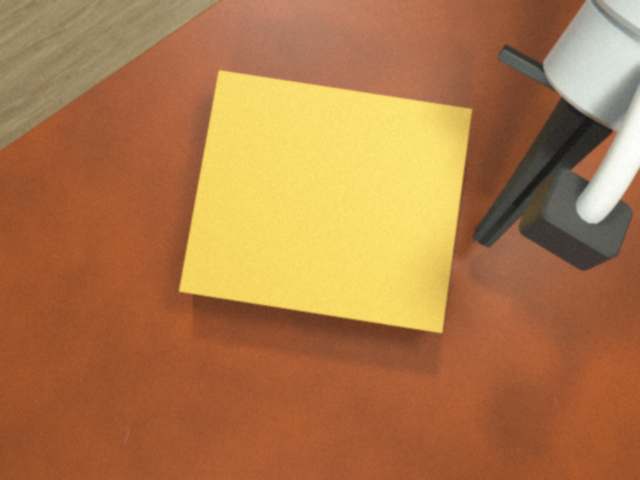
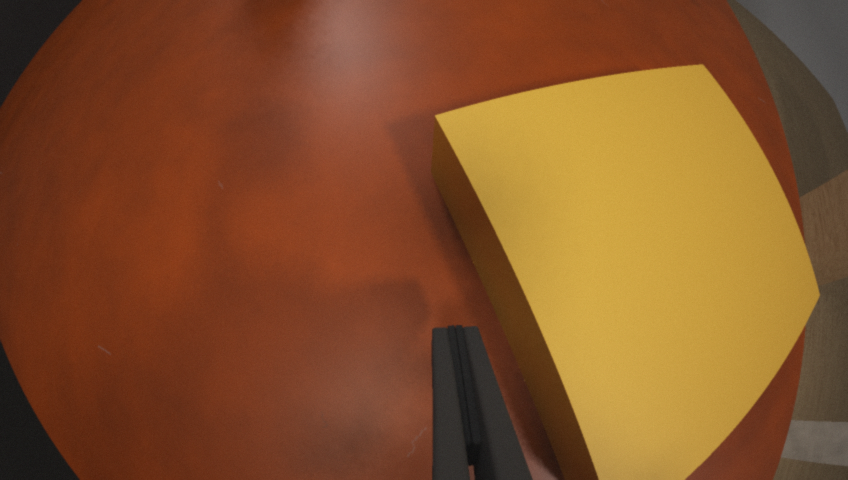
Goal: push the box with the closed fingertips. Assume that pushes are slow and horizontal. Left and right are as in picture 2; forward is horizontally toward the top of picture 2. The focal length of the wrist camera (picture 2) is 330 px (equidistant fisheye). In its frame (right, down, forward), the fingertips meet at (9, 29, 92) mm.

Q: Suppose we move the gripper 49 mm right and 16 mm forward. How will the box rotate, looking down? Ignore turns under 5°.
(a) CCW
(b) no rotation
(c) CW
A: b

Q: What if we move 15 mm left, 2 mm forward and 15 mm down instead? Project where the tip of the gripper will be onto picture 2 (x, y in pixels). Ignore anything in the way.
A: (403, 332)
